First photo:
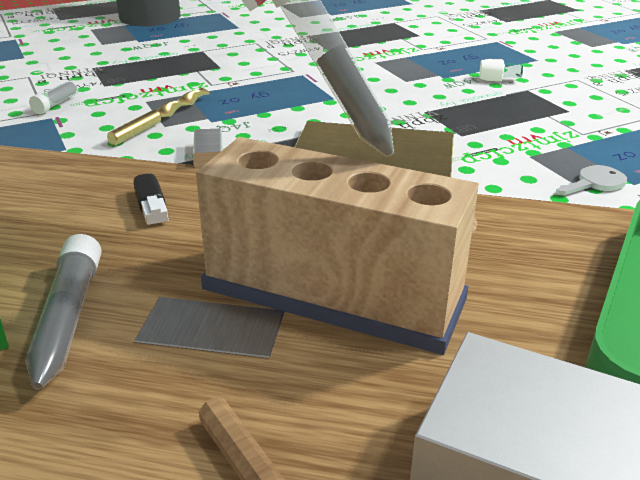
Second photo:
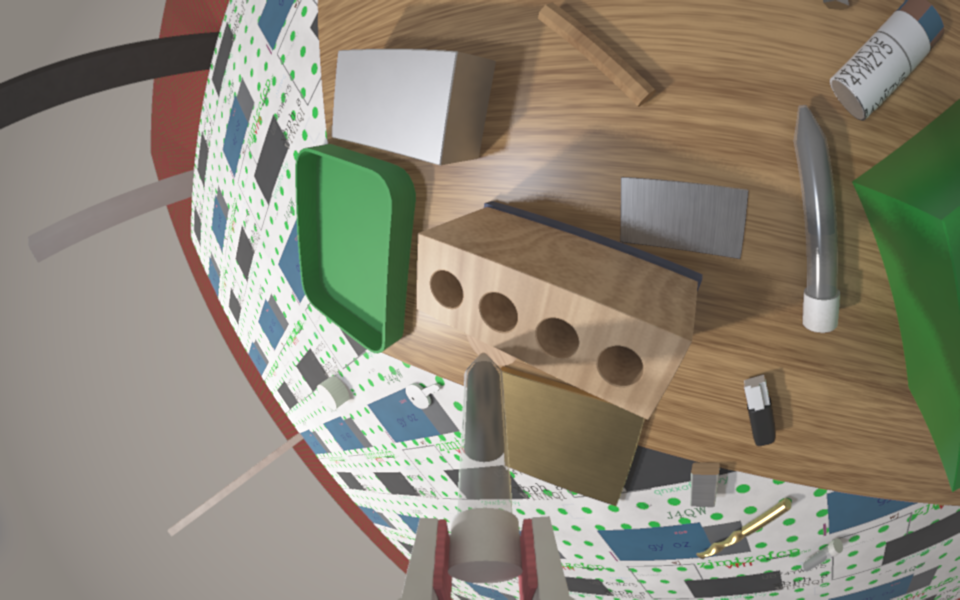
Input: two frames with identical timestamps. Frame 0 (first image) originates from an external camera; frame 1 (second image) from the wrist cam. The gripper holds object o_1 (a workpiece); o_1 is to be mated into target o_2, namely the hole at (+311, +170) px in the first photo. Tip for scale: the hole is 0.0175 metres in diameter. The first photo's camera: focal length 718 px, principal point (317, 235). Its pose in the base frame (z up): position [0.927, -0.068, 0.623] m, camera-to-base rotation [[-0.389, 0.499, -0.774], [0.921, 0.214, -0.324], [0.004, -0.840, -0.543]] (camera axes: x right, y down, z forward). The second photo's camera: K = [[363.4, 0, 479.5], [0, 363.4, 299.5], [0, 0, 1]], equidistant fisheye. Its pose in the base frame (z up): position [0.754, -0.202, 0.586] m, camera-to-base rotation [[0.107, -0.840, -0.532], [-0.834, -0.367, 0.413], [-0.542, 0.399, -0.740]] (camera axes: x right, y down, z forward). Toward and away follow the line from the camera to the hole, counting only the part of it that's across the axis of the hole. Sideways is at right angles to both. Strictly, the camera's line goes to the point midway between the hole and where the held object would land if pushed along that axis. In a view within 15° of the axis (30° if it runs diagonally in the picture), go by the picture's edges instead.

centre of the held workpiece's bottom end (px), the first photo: (390, 154)
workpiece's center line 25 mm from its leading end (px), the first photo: (361, 106)
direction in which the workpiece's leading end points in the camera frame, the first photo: [0.52, 0.78, 0.35]
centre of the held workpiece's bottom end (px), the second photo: (483, 356)
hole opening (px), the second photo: (556, 339)
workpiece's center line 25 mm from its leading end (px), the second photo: (483, 395)
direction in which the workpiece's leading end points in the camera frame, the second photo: [0.00, -0.46, 0.89]
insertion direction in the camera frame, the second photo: [0.54, -0.40, 0.74]
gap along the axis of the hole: 2.9 mm
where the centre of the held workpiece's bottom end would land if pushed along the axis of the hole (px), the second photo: (487, 352)
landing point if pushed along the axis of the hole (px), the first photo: (389, 160)

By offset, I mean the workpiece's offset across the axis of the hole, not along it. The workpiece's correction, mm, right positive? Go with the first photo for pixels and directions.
-33.8 mm

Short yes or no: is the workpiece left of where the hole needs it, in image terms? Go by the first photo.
No

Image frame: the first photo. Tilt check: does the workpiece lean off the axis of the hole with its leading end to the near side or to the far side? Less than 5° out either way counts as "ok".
near side

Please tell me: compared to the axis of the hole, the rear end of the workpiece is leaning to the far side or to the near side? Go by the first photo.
far side

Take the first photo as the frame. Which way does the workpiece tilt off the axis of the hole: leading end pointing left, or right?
right

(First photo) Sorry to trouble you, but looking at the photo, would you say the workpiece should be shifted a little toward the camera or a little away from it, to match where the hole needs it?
toward

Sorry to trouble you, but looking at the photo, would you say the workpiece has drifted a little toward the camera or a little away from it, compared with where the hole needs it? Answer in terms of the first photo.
away

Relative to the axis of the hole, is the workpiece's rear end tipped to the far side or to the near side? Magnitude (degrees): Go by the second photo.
19° to the near side

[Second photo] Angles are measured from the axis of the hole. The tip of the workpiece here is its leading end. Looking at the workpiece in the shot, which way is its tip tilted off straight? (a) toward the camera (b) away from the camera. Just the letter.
b

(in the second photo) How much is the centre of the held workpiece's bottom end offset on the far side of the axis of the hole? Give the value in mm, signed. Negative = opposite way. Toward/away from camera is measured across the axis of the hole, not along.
31.4

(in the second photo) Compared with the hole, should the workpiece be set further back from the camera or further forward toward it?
Further forward
